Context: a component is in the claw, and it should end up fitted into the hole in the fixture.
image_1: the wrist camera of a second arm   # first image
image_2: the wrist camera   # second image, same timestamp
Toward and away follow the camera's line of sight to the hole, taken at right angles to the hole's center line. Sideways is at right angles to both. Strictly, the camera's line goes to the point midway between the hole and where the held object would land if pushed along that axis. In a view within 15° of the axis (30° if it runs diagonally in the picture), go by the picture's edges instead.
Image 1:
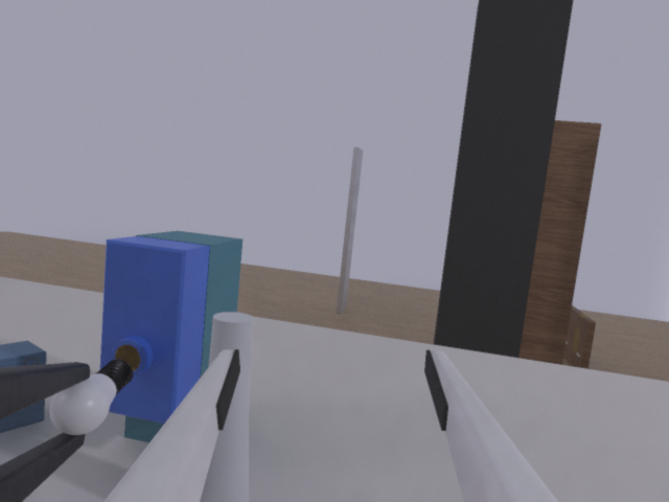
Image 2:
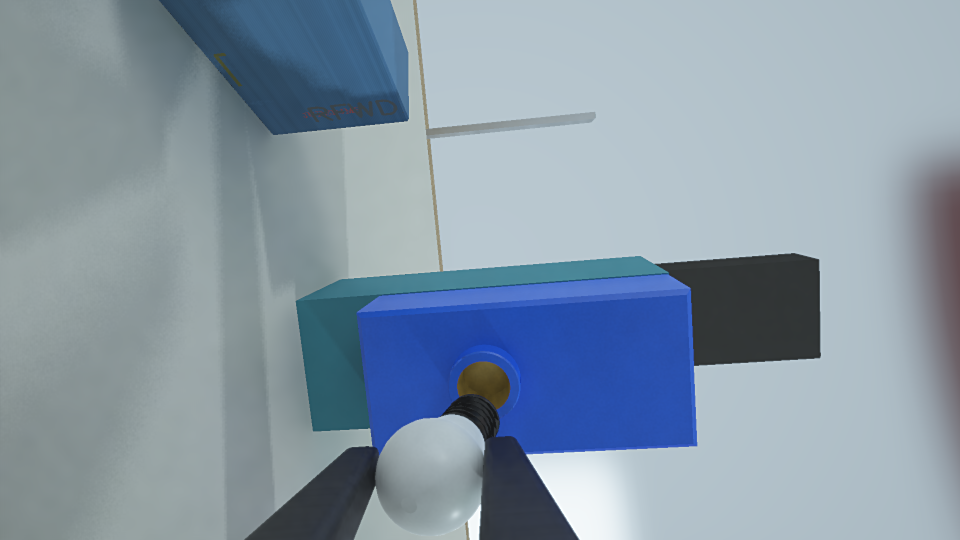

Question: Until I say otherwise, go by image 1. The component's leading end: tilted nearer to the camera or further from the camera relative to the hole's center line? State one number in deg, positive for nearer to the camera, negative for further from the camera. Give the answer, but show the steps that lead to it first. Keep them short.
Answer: Leading end at (121, 370)
30 mm back along its center line: (78, 408)
If it were straight, that would be at (77, 394)
The difference has a component of 6.7 px further from the camera
At about 1.98 px/mm, that's 6.7 / 1.98 = 3.4 mm
Its rear end leans asin(3.4 / 30) = 7° that way, so its leading end points nearer to the camera
Answer: 7
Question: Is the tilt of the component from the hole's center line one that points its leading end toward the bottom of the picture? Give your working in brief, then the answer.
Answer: Leading end at (121, 370)
30 mm back along its center line: (78, 408)
If it were straight, that would be at (77, 394)
The difference has a component of 13.4 px toward the bottom of the picture
At about 2.35 px/mm, that's 13.4 / 2.35 = 5.7 mm
Its rear end leans asin(5.7 / 30) = 11° that way, so its leading end points toward the top of the picture
Answer: No
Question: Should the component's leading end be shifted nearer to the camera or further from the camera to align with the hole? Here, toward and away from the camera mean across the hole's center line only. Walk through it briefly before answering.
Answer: Image 1: leading end at (121, 370), hole at (127, 358)
Image 2: leading end at (474, 418), hole at (483, 387)
Let g be the gap along the axis, d the offset away from image 1's camera, and s the offset downward in image 1
s ≈ 3.9 mm
In image 1 it looks 4.9 mm out along the axis: 0.62 g + 0.79 d - 0.01 s = 4.9
In image 2 it looks 8.2 mm out along the axis: 0.34 g - 0.59 d + 0.74 s = 8.2
Solving: g = 11.2 mm, d = -2.5 mm
Answer: Further
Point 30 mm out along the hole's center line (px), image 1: (86, 378)
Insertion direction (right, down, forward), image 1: [0.20, -0.10, 0.98]
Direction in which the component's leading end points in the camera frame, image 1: [0.21, -0.31, 0.93]
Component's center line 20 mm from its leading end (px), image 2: (446, 455)
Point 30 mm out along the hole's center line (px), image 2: (473, 433)
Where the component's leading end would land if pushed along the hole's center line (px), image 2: (478, 402)
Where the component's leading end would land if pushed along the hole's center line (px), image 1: (134, 363)
